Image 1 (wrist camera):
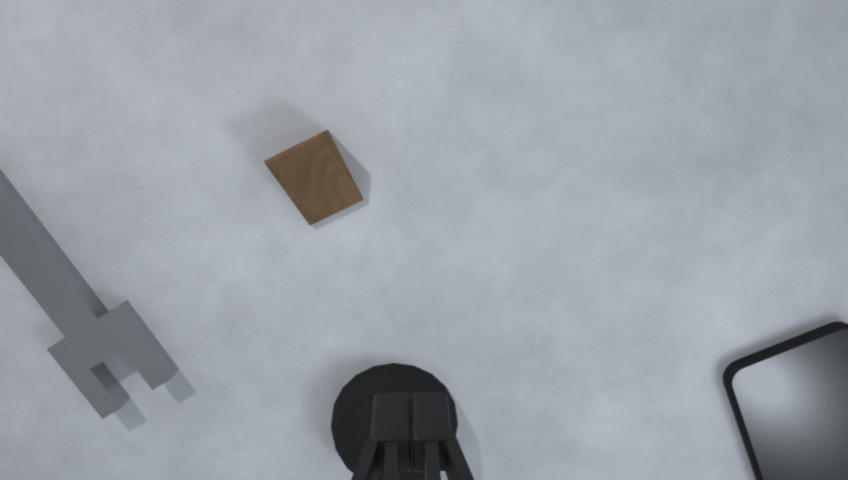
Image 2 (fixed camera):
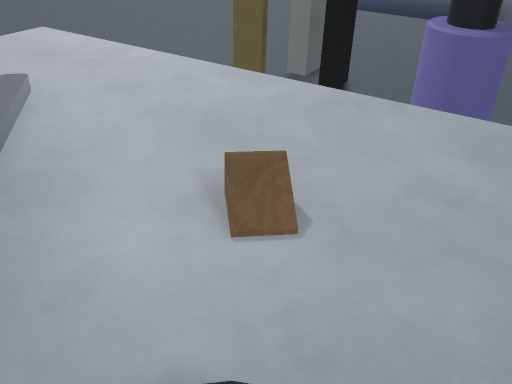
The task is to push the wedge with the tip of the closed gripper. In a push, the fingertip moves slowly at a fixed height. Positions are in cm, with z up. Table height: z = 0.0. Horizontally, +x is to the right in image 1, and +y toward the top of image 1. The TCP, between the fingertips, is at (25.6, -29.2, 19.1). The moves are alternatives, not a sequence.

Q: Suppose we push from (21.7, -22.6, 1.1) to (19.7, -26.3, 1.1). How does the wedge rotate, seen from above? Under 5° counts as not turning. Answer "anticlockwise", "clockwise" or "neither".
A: anticlockwise

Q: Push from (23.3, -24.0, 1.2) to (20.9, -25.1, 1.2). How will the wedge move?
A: It slides, and turns counterclockwise by about 30° (seen from above).
